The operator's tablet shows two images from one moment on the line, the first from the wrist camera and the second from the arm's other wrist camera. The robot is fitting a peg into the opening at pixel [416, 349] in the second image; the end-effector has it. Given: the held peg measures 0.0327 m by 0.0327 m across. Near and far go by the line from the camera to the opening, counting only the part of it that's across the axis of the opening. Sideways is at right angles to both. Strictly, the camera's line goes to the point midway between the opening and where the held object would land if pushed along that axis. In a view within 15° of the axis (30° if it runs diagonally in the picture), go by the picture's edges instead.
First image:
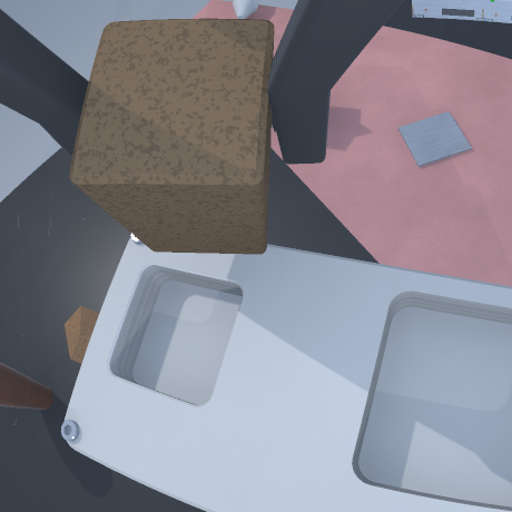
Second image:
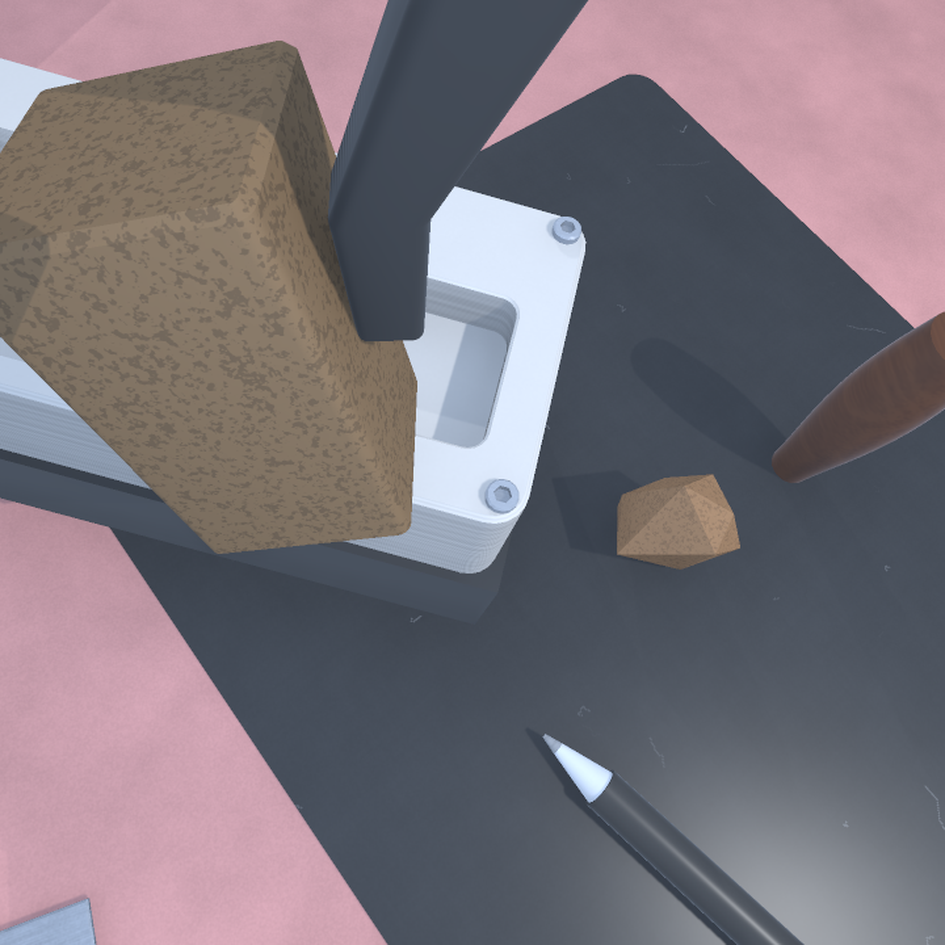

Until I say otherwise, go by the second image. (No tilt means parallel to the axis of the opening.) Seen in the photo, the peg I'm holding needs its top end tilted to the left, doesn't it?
No

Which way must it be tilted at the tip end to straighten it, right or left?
left

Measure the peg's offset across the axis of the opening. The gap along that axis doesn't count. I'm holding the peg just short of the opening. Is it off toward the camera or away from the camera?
It's off toward the camera.

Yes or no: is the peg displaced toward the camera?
Yes

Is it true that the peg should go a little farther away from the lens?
Yes

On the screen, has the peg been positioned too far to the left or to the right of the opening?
It has been positioned too far to the left.

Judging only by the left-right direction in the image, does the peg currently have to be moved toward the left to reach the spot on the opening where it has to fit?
No

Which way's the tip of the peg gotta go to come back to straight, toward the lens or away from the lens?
Away

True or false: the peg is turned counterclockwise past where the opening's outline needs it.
True

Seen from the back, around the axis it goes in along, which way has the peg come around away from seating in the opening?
Counterclockwise

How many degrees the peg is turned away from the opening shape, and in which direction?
15° counterclockwise
